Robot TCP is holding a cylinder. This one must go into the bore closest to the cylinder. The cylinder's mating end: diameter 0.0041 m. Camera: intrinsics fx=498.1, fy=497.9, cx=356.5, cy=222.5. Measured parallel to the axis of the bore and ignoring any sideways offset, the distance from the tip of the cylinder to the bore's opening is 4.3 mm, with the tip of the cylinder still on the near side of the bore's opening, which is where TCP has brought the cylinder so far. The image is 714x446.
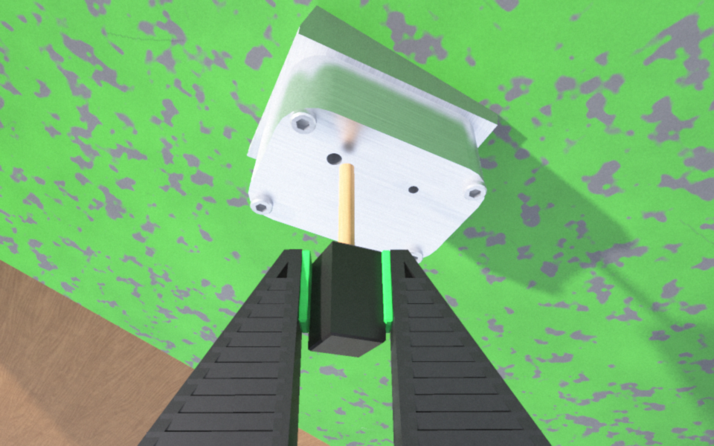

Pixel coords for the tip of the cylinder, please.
(346, 167)

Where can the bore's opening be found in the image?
(334, 159)

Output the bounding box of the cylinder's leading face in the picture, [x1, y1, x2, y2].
[339, 163, 354, 172]

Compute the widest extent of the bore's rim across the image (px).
16 px

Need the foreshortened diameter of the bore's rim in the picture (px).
12 px

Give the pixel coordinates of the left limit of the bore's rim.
(326, 158)

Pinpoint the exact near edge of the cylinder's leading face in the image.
(347, 163)

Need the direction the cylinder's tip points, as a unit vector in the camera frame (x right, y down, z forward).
[-0.01, -0.86, 0.52]

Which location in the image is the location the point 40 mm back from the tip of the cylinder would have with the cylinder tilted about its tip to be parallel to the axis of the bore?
(337, 294)

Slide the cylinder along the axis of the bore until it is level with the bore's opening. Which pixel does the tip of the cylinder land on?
(347, 157)

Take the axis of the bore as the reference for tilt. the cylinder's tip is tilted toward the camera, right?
yes

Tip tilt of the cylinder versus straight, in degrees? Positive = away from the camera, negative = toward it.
-11°

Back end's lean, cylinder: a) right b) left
a

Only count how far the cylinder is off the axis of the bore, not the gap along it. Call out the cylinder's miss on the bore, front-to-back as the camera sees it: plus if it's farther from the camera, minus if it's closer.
-1.1 mm

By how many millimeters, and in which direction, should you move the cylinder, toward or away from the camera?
1.1 mm away from the camera
